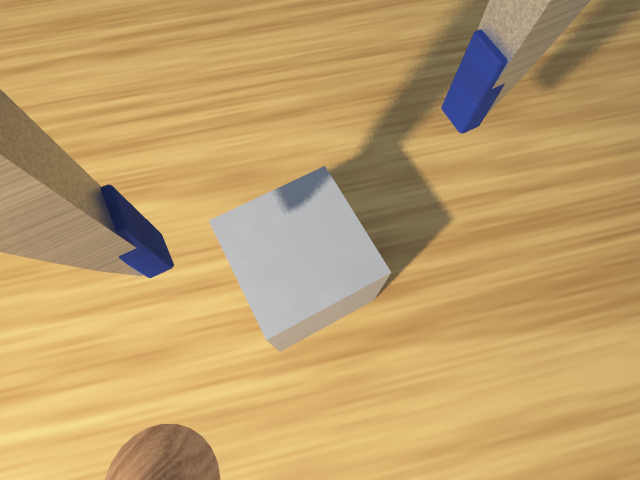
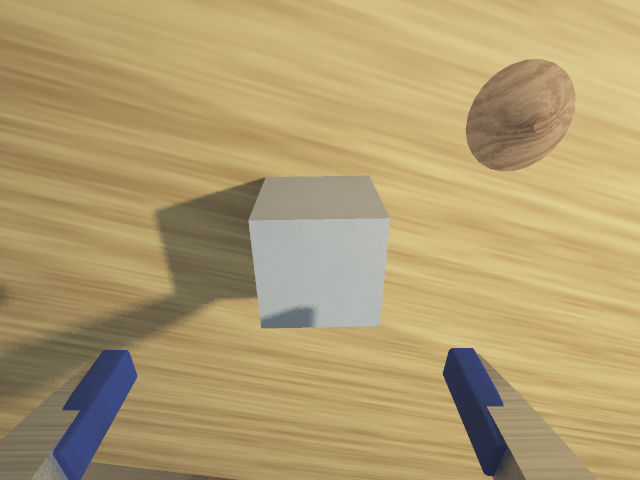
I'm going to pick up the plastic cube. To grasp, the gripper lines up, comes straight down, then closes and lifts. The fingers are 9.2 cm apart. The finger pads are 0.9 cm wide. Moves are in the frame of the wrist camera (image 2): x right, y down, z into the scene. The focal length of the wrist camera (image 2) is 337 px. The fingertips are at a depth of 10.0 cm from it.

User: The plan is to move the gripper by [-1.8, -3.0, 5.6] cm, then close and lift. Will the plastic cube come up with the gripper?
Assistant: No

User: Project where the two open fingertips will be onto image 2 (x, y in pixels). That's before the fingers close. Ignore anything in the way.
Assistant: [163, 254] and [362, 254]

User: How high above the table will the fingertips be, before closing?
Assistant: 3.1 cm
